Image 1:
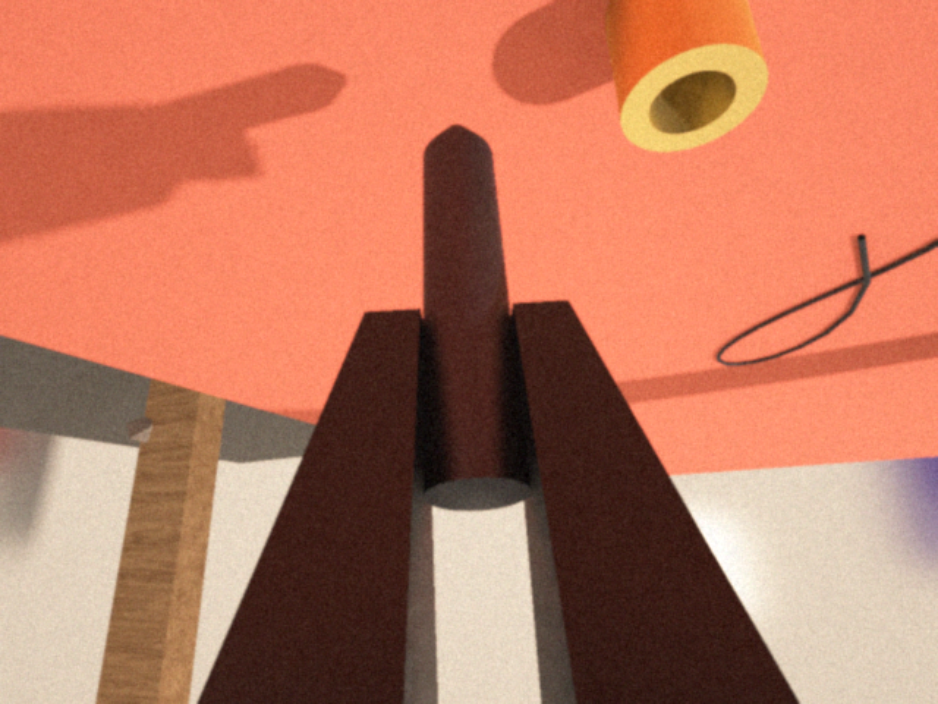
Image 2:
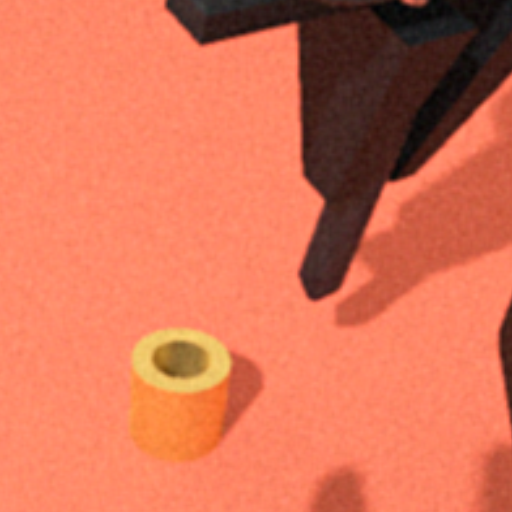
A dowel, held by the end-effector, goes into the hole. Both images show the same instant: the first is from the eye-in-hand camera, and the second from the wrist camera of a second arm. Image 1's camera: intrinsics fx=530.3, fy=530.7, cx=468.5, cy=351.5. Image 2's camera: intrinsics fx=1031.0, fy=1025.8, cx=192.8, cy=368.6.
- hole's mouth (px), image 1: (691, 104)
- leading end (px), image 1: (456, 134)
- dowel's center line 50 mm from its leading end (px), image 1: (473, 427)
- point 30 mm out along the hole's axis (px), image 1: (729, 275)
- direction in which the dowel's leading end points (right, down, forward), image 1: [-0.05, -0.84, 0.54]
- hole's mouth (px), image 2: (181, 359)
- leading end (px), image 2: (313, 296)
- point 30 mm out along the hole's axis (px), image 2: (189, 243)
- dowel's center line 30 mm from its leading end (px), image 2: (350, 201)
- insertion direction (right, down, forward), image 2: [-0.06, 0.76, 0.65]
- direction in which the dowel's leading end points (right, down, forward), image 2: [-0.17, 0.60, 0.78]
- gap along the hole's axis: 3.0 mm
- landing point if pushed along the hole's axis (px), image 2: (311, 306)
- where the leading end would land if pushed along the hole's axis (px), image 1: (455, 119)
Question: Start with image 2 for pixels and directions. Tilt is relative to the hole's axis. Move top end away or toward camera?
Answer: away
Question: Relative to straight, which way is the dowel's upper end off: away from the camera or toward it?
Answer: Its upper end is off toward the camera.
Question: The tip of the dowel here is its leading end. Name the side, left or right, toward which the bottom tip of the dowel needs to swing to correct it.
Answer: right
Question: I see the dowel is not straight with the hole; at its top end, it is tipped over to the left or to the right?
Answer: It is tipped to the right.
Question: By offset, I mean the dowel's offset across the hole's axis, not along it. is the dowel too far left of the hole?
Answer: no
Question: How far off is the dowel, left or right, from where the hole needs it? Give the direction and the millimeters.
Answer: 27.4 mm right
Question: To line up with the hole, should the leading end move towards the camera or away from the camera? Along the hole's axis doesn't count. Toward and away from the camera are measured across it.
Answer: towards
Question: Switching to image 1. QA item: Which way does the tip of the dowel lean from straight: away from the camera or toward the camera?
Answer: The tip leans 12° away from the camera.
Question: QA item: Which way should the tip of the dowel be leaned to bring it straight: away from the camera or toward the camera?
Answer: The tip should be leaned 12° toward the camera.
